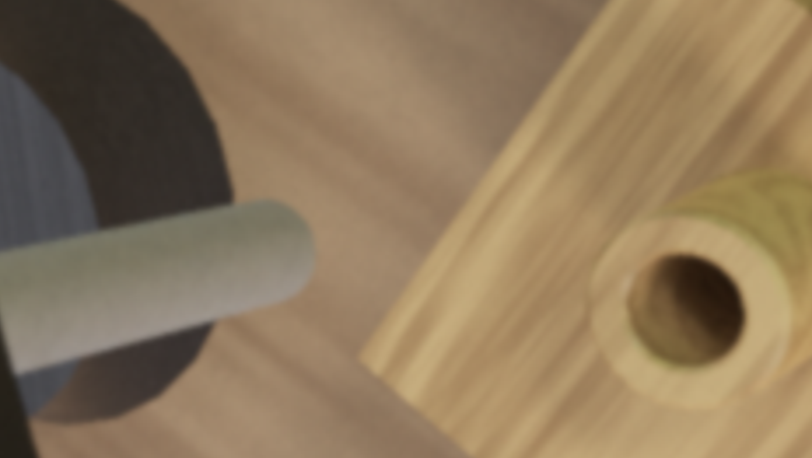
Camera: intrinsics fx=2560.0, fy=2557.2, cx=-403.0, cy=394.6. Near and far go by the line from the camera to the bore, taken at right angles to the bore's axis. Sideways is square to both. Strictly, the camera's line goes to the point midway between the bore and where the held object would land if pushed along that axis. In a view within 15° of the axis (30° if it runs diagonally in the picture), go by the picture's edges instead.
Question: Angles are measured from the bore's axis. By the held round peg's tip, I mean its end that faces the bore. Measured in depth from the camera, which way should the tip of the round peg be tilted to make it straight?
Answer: Toward the camera

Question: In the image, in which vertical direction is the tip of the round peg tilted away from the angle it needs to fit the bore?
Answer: Down

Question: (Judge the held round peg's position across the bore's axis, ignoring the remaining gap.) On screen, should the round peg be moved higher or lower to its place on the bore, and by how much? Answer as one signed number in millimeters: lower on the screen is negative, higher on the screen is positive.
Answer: -15 mm

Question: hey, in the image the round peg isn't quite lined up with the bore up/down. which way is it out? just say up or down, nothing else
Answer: up

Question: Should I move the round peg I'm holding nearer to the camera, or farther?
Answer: I should move it nearer.

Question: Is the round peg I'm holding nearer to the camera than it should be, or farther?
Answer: It's farther than it should be.

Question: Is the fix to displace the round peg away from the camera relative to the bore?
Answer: No
